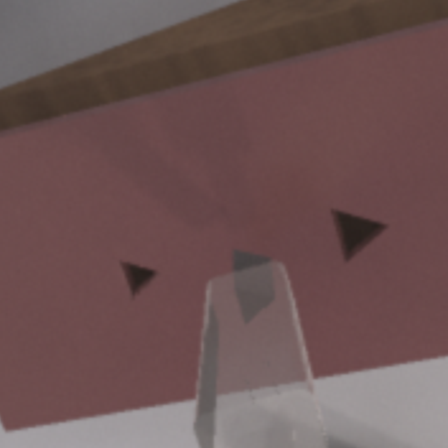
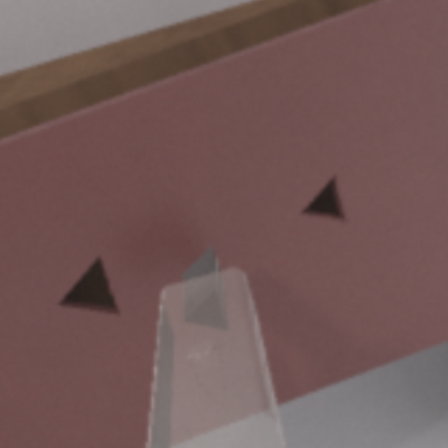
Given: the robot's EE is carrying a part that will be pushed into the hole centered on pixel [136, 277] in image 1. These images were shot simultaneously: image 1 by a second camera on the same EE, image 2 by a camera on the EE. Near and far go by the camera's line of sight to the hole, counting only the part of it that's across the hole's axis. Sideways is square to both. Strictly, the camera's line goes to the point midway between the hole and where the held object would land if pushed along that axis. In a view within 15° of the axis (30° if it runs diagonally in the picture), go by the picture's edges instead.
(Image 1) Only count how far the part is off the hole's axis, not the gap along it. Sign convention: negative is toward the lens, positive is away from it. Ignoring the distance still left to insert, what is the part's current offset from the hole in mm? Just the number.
-12.4

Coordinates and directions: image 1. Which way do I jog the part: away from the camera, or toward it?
away

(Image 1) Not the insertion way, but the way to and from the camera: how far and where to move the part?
12.4 mm farther from the camera

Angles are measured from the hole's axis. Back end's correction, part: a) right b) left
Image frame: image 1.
b

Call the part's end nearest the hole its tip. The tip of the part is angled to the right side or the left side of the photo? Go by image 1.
It is angled to the left side.

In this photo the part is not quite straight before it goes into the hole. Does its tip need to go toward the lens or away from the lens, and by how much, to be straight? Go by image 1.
Toward the lens, 11°

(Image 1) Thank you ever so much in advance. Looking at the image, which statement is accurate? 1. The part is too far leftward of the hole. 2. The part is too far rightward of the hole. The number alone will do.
2
